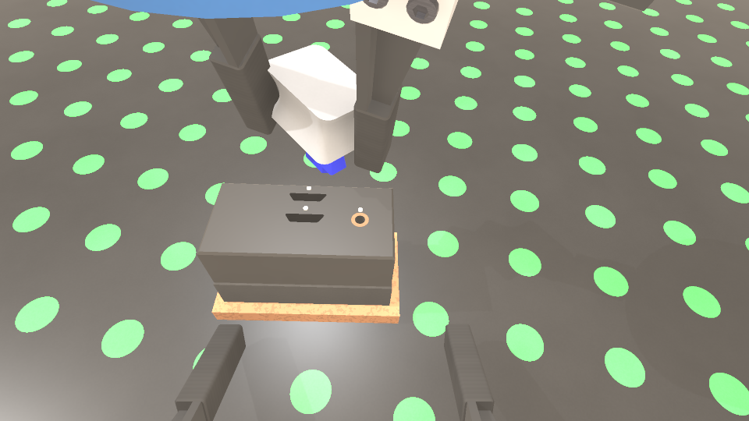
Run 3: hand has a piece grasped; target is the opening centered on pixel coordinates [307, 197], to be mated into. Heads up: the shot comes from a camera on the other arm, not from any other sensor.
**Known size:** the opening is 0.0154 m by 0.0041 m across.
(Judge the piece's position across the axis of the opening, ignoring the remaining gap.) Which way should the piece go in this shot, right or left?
It should go left.

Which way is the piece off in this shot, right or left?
It's off to the right.

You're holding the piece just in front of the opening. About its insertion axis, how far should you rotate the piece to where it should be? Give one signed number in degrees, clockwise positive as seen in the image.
-46°

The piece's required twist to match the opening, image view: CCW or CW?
CCW

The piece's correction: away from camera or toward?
Toward the camera.

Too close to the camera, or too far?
Too far.

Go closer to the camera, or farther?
Closer.

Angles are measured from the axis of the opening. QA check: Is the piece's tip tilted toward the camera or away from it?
The tip is tilted 5° away from the camera.

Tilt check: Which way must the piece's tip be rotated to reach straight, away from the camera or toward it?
The tip must be rotated 5° toward the camera.

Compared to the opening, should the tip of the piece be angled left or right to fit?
Right.

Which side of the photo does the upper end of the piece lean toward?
The right.
